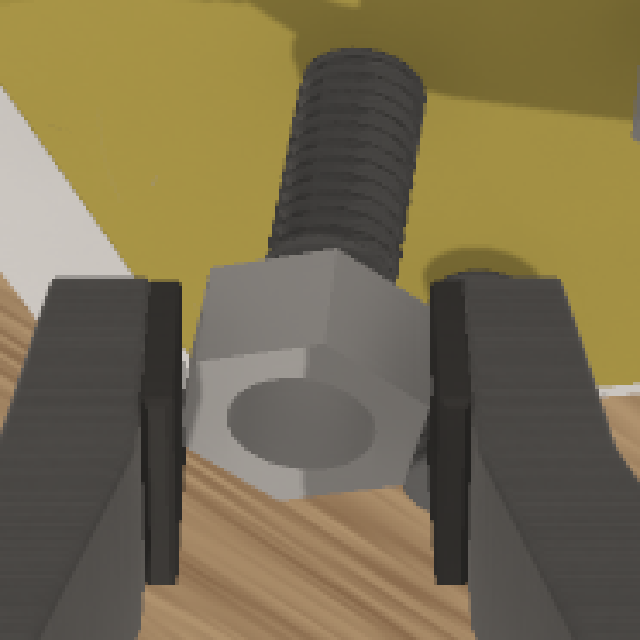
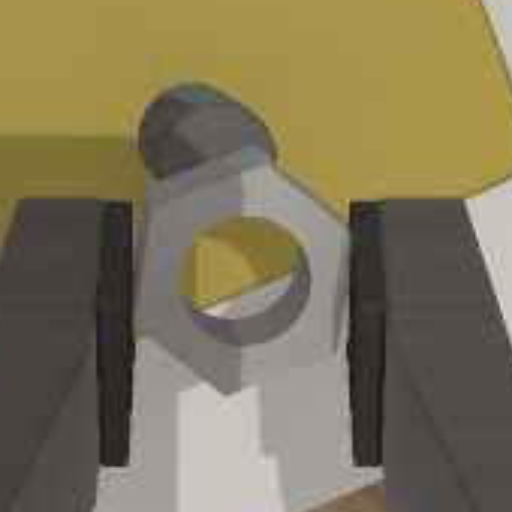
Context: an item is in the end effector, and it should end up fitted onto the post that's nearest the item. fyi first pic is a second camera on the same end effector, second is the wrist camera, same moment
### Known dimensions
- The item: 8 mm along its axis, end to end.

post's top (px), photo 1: [329, 280]
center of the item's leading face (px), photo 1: [314, 327]
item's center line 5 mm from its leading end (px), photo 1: [306, 384]
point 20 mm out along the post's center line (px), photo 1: [288, 514]
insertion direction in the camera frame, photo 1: [0.15, -0.77, 0.62]
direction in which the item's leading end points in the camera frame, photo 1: [0.11, -0.73, 0.68]
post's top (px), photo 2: [220, 160]
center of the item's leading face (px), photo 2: [233, 256]
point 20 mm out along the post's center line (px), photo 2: [257, 191]
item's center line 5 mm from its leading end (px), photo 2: [240, 270]
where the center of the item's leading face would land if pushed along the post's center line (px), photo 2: [218, 240]
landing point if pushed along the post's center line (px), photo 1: [332, 226]
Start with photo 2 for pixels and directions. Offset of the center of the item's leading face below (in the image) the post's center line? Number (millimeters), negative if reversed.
6.7
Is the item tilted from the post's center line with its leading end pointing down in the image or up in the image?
up
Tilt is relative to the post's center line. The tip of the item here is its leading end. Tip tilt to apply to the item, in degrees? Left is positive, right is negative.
+2.3°
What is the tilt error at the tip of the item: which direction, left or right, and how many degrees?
Right, 2.3°
